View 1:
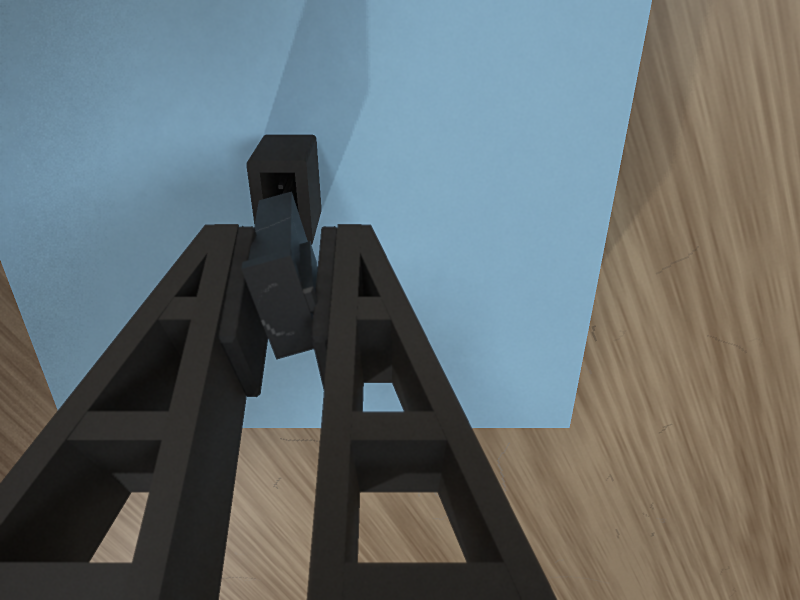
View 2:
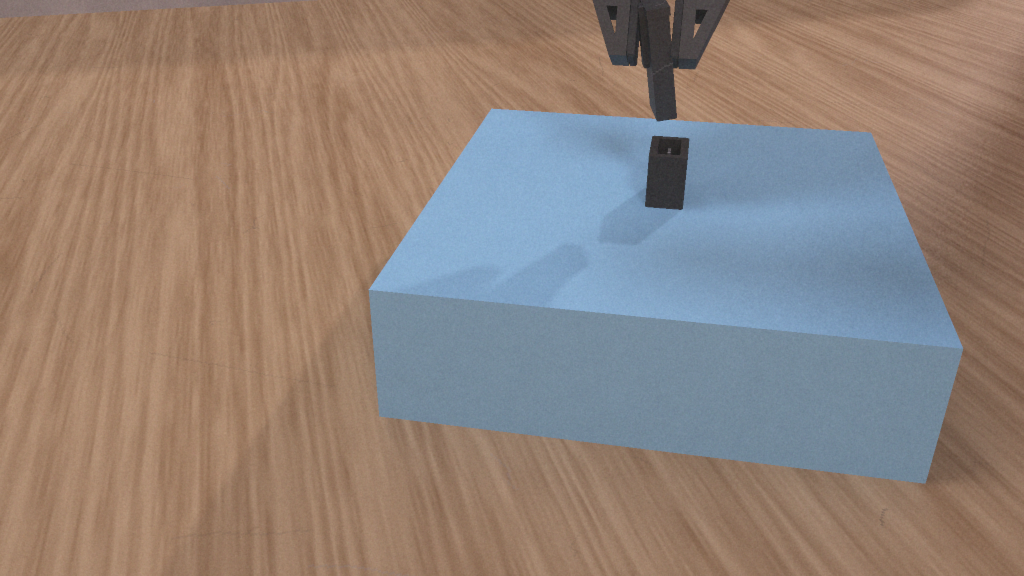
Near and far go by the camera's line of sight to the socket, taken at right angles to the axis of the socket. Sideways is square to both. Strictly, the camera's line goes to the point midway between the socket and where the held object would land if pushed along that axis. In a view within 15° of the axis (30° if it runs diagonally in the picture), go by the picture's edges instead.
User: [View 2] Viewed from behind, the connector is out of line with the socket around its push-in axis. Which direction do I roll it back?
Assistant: Clockwise
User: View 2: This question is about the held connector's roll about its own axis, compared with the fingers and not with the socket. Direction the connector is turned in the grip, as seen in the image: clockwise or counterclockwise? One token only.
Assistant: counterclockwise
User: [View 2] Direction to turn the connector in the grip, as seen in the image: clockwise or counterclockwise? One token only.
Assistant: clockwise
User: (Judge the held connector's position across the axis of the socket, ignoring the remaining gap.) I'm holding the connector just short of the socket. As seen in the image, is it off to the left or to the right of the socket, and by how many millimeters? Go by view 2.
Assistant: To the left, 2.3 mm
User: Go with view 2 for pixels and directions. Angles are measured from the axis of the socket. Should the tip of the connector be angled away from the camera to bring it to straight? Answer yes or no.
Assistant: no
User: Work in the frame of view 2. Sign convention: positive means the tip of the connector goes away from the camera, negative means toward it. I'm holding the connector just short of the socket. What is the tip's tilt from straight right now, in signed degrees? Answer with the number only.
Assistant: 5
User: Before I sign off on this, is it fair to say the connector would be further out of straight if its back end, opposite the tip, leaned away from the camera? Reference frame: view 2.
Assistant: No
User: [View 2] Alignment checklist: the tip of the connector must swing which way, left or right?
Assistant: left
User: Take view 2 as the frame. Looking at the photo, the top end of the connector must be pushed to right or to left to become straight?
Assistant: right
